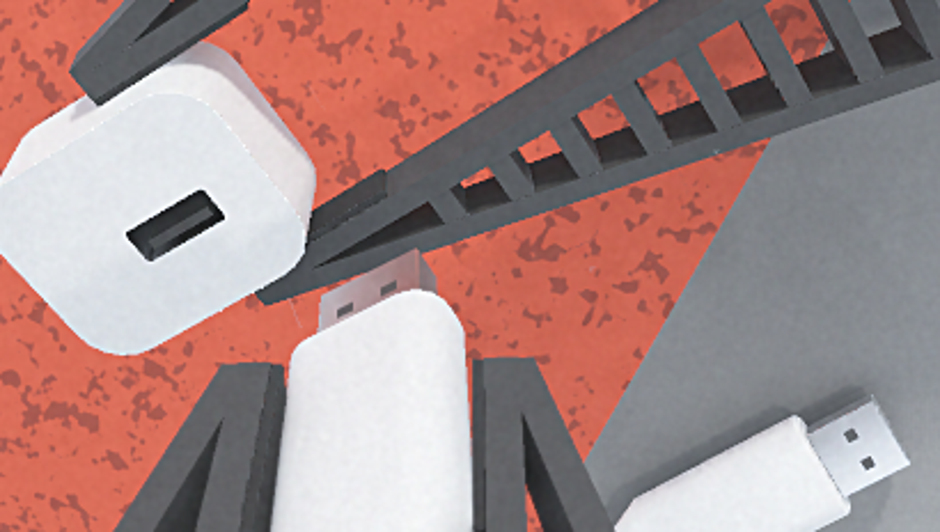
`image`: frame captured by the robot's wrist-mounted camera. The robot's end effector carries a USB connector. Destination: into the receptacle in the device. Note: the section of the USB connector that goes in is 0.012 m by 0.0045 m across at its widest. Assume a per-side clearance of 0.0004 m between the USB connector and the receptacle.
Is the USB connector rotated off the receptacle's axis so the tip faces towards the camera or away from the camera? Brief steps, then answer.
Tip at (378, 286)
30 mm back along its center line: (373, 459)
If it were straight, that would be at (361, 465)
The difference has a component of 8.5 px towards the camera
At about 8.73 px/mm, that's 8.5 / 8.73 = 1.0 mm
Its tail end leans asin(1.0 / 30) = 2° that way, so its tip points away from the camera
Final answer: away
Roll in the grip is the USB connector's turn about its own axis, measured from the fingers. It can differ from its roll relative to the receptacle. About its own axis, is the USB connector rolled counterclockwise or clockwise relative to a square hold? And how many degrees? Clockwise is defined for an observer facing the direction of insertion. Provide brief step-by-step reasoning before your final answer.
Across its tip, its midline runs from (330, 310) to (427, 262)
Square in the fingers, that would run from (322, 289) to (434, 284)
So it's rolled about 27° counterclockwise
Final answer: counterclockwise, 27 degrees
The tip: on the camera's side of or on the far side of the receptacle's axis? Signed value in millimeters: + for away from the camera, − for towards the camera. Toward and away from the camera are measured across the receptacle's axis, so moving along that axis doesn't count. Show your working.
Tip at (378, 286), receptacle at (175, 225)
Gap along the axis ≈ 30.5 mm
Pushed straight in, it lands at (391, 155)
Its miss has a component of 117.4 px towards the camera
Scale that way ≈ 6.91 px/mm
Offset = 117.4 / 6.91 = 17.0 mm
Final answer: -17.0
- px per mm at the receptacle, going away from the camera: 6.6
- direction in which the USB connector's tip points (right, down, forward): [-0.04, -0.53, 0.84]
